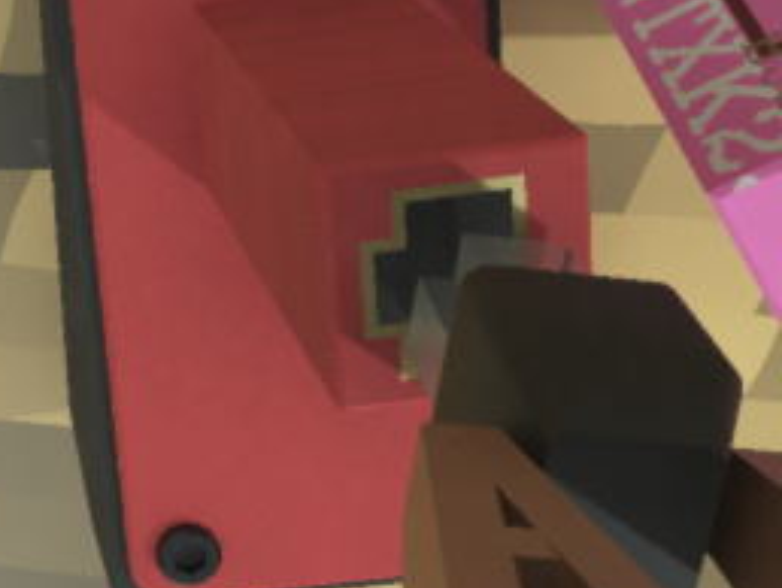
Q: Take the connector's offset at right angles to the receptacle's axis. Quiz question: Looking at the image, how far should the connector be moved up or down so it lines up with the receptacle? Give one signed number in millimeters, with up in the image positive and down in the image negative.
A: +2 mm
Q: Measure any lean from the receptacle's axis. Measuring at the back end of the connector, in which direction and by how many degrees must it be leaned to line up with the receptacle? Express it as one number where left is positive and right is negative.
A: -5°
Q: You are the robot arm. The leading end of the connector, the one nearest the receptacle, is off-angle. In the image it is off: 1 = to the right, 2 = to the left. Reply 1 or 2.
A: 1
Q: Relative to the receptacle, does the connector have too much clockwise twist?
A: Yes.
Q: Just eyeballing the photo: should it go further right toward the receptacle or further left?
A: It should go further left.
